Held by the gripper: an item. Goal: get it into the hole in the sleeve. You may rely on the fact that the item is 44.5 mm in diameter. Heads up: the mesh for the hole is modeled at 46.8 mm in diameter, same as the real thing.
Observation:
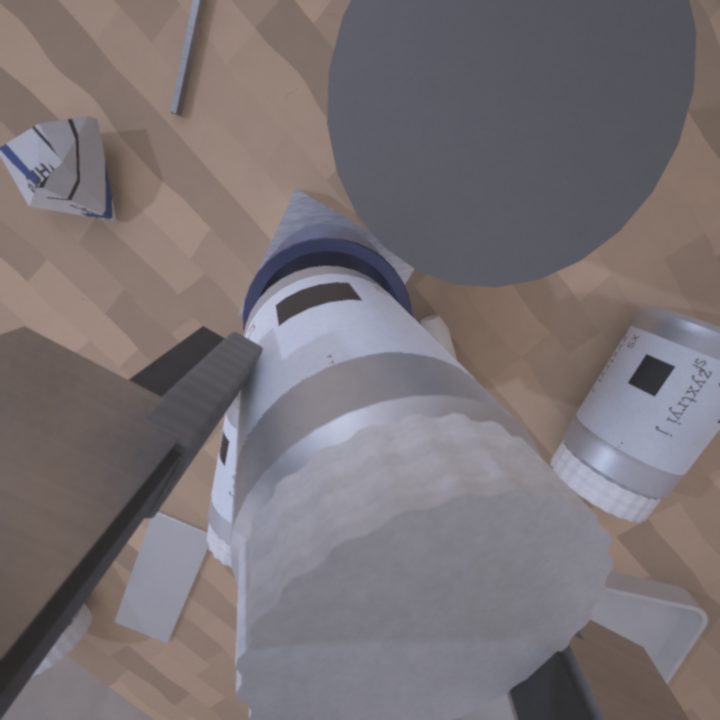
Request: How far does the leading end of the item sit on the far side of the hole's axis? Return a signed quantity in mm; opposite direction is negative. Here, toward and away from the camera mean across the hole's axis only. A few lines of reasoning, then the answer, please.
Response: Leading end at (325, 343), hole at (329, 326)
Gap along the axis ≈ 16.5 mm
Pushed straight in, it lands at (325, 325)
Its miss has a component of 0.9 px to the near side
Scale that way ≈ 2.98 px/mm
Offset = 0.9 / 2.98 = 0.3 mm
Answer: -0.3

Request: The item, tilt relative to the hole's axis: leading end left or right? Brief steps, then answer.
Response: Leading end at (325, 343)
50 mm back along its center line: (370, 457)
If it were straight, that would be at (326, 448)
The difference has a component of 43.4 px right
At about 5.86 px/mm, that's 43.4 / 5.86 = 7.4 mm
Its back end leans asin(7.4 / 50) = 9° that way, so its leading end points left
Answer: left

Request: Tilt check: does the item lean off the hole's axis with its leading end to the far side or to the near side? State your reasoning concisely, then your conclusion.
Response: If it were straight, the item would be seen about 21° from end-on
It's seen about 25° from end-on
Its back end leans 25 - 21 = 4° to the far side, so its leading end points to the near side
Answer: near side

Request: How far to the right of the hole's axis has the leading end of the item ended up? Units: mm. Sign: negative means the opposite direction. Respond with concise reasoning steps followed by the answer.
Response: Leading end at (325, 343), hole at (329, 326)
Gap along the axis ≈ 16.5 mm
Pushed straight in, it lands at (325, 325)
Its miss has a component of 4.2 px left
Scale that way ≈ 3.13 px/mm
Offset = 4.2 / 3.13 = 1.3 mm
Answer: -1.3

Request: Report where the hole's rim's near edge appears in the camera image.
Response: (327, 251)

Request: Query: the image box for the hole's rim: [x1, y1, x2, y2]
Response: [254, 251, 400, 390]

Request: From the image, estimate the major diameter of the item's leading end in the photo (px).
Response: 144

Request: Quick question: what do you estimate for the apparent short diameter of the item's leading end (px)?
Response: 130

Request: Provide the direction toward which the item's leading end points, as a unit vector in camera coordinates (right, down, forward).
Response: [-0.24, -0.44, 0.86]

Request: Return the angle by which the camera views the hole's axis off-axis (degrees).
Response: 18

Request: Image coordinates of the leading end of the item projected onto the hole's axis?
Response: (330, 344)
